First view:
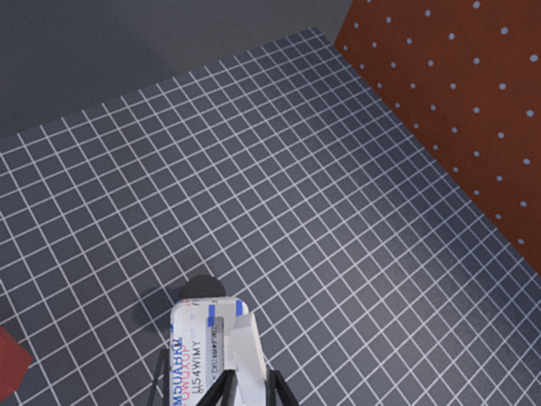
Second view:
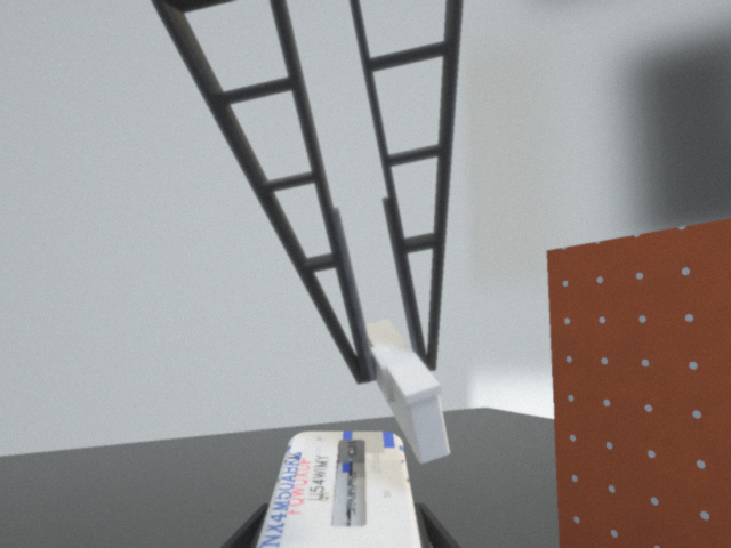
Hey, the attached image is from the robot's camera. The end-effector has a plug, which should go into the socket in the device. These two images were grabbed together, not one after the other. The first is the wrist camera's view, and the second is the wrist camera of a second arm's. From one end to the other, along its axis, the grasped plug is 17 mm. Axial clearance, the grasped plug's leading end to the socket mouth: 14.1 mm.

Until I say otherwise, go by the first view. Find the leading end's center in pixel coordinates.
(255, 362)
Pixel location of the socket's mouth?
(215, 365)
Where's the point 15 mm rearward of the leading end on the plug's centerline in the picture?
(253, 382)
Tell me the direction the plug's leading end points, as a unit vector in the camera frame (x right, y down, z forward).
[-0.01, 0.00, 1.00]
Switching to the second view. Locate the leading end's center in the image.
(408, 413)
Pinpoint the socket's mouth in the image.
(350, 476)
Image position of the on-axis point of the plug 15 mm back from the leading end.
(396, 358)
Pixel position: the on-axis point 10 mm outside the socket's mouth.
(350, 436)
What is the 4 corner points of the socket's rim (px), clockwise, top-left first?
(338, 439), (365, 439), (366, 526), (329, 526)
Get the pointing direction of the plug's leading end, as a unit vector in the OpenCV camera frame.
[0.21, 0.93, 0.30]
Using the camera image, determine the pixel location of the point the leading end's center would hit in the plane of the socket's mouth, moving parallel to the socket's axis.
(407, 468)
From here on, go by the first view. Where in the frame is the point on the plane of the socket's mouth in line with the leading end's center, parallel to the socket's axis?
(249, 353)
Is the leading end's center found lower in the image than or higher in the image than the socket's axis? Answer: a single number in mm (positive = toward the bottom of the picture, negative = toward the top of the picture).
-3.8
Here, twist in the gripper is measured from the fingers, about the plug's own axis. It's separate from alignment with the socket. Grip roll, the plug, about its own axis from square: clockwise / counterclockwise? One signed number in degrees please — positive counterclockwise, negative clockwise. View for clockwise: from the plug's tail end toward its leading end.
14
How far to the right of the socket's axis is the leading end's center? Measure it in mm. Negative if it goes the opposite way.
13.8
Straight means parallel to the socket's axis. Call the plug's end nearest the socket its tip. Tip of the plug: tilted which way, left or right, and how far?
12° to the right
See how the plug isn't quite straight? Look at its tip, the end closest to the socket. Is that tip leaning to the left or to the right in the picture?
Right
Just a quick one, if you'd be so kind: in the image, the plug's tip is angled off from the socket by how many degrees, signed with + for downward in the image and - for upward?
-10°
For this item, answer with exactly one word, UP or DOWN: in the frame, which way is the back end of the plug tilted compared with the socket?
DOWN
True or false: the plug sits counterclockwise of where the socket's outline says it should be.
True.
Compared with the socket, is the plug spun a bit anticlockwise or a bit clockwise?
anticlockwise
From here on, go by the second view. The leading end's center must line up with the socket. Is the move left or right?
left
